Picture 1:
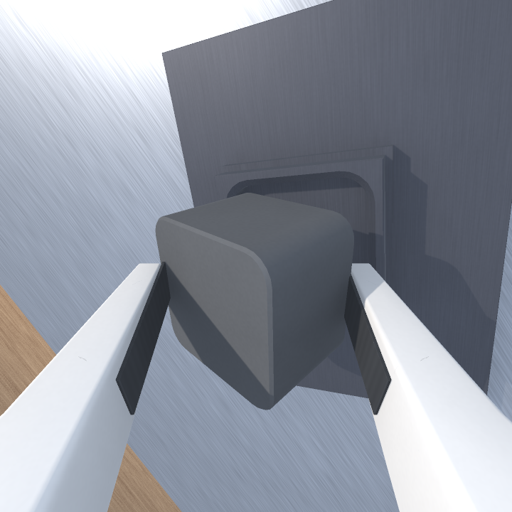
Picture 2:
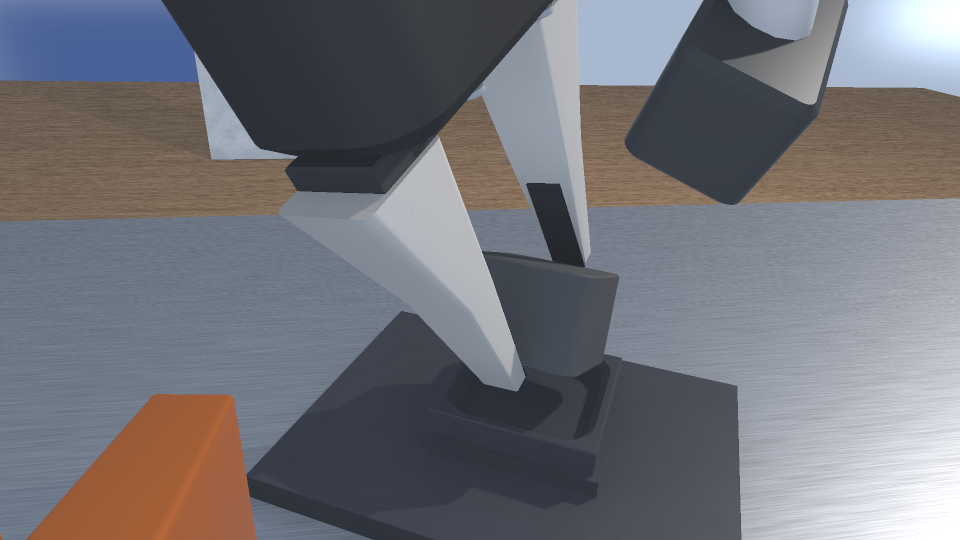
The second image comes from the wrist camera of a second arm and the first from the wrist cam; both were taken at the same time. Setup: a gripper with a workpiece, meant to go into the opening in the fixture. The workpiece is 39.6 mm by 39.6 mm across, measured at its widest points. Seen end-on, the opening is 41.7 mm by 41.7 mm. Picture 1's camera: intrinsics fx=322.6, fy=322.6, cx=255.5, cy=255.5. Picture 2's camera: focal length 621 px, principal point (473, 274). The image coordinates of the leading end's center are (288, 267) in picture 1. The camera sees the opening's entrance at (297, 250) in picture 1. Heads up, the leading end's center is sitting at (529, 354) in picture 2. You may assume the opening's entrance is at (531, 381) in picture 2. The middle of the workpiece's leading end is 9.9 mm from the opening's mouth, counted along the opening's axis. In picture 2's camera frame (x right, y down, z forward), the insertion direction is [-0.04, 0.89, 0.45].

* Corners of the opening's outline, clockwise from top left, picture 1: (227, 188), (366, 176), (370, 313), (247, 304)
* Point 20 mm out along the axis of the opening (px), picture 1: (277, 277)
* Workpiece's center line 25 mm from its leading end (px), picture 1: (221, 304)
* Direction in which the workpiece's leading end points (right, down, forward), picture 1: [0.71, -0.33, 0.63]
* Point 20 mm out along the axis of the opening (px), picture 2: (536, 327)
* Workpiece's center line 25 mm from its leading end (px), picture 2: (544, 275)
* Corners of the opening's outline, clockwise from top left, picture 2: (490, 334), (607, 361), (583, 440), (446, 403)
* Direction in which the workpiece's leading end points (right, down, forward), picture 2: [-0.18, 0.98, 0.09]
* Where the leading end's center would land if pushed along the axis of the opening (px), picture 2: (526, 379)
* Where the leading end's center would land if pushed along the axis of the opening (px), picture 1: (297, 255)
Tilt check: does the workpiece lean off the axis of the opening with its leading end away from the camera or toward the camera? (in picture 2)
Toward
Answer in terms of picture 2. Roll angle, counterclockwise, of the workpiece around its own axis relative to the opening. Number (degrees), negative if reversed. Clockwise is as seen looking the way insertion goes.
-8
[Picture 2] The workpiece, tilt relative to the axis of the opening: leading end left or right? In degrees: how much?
Left, 5°
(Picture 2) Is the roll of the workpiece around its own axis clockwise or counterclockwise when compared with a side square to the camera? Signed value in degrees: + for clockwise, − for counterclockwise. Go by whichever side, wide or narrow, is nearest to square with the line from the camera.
19
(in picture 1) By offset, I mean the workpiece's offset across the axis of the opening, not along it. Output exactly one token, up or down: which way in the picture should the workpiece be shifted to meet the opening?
up
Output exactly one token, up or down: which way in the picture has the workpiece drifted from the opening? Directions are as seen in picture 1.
down
